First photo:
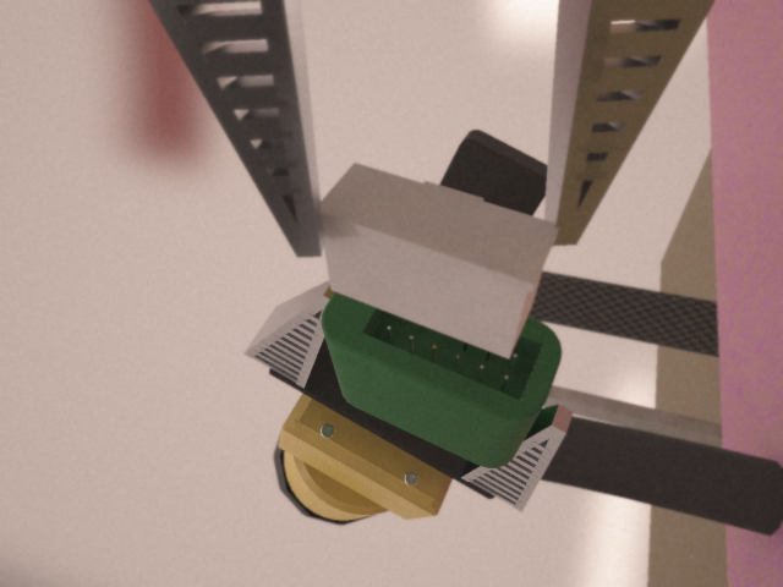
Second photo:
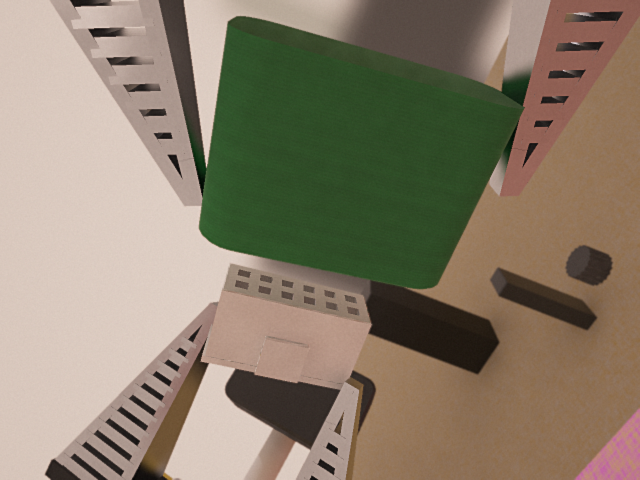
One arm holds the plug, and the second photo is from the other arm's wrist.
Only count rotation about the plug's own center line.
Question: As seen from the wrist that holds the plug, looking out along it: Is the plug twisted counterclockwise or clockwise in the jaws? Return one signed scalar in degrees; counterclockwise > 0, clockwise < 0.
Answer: -28
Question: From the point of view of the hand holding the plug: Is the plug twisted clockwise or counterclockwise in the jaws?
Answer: Clockwise
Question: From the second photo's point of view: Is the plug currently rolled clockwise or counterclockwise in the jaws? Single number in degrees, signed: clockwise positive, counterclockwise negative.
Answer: -28
